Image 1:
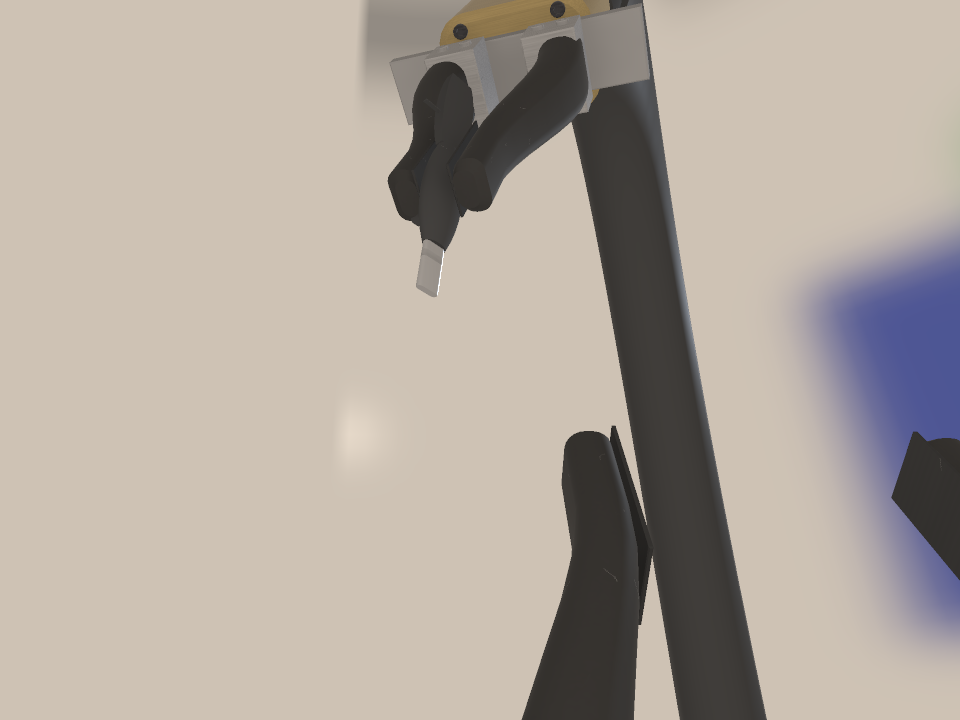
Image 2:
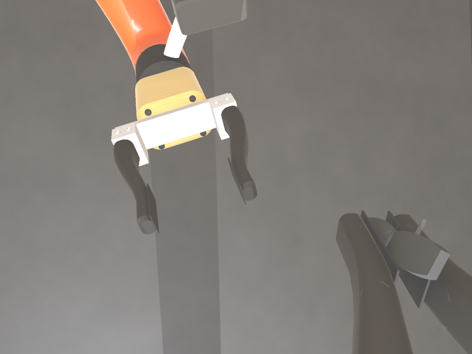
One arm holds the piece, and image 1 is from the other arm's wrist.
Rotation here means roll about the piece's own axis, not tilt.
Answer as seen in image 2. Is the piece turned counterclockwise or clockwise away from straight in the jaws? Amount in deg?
26 degrees clockwise

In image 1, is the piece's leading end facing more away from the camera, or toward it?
toward
